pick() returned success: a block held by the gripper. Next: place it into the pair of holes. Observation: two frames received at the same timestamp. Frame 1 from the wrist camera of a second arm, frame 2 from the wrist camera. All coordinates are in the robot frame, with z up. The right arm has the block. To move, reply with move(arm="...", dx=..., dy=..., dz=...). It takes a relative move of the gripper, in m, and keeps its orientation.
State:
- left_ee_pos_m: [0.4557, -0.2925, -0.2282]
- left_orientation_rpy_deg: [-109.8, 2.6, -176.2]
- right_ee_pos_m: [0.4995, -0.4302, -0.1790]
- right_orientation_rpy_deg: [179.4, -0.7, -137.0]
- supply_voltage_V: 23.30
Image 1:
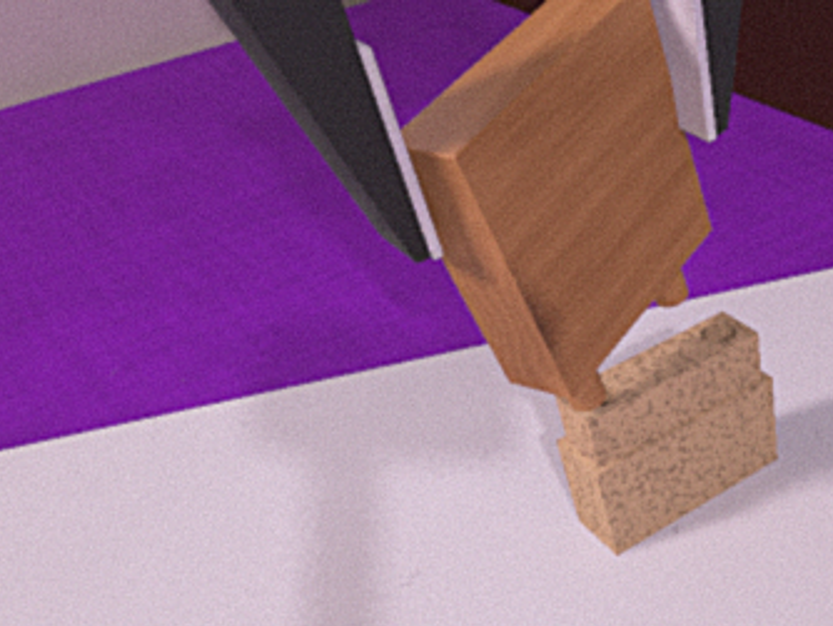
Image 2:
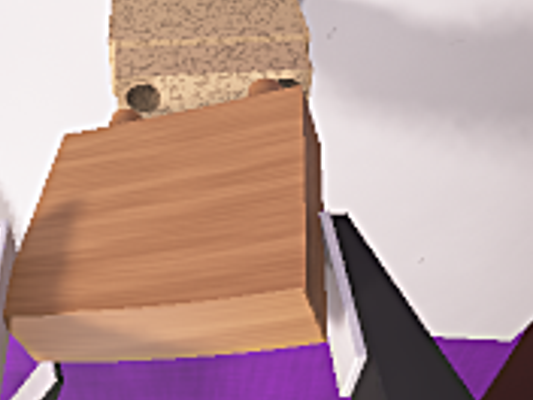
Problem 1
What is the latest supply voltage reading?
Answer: 23.30 V
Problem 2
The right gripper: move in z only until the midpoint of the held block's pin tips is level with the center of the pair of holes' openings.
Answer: move(arm="right", dx=0.0000, dy=0.0000, dz=-0.0064)
